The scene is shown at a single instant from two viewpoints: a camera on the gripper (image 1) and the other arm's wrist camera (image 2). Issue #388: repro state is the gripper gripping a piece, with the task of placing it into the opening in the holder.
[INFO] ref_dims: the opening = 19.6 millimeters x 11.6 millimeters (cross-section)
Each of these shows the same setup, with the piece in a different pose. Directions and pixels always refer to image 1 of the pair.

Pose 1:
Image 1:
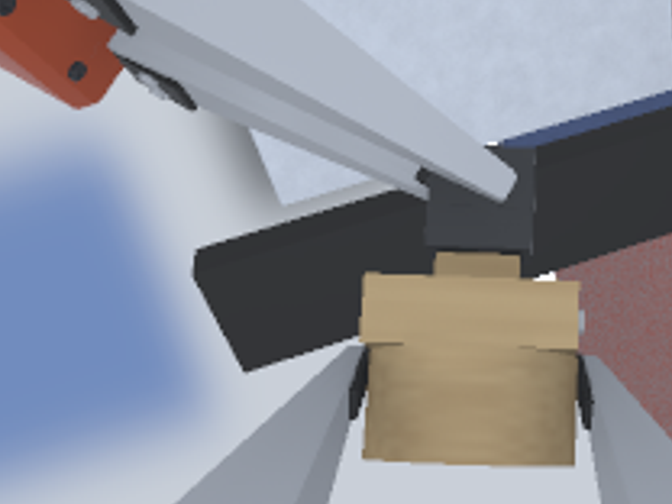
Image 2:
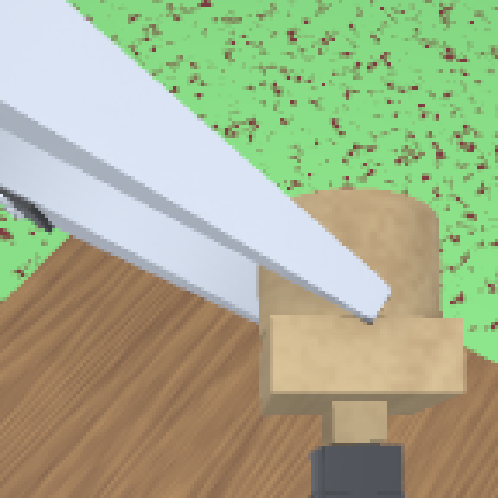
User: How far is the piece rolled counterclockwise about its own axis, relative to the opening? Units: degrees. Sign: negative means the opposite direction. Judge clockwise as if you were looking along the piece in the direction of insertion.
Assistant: 0

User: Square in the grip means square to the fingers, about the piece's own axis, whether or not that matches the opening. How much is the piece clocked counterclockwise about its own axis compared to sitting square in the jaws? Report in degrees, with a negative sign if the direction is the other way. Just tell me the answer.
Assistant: 4

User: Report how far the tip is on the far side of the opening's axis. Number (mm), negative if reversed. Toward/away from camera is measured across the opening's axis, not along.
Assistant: 0.0

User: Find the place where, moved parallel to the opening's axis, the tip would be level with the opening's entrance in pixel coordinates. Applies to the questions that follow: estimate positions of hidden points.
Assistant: (479, 255)

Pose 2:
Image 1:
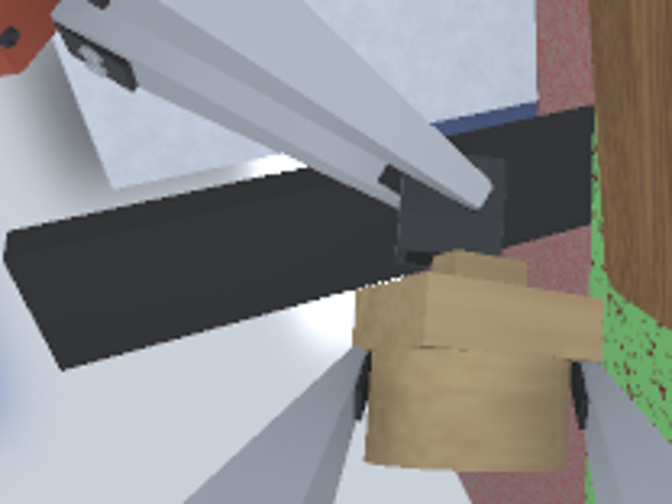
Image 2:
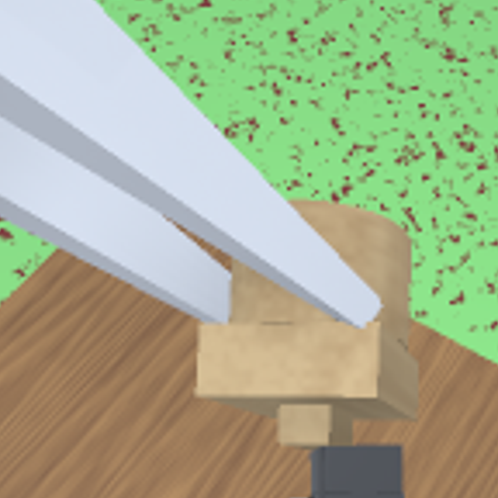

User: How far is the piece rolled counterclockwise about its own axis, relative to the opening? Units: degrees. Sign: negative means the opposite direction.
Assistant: -23

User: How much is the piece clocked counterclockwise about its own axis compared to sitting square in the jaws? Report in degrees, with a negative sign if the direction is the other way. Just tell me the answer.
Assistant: -31

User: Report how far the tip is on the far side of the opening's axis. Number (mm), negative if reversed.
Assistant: -6.2

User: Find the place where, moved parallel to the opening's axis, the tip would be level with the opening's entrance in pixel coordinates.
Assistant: (480, 255)
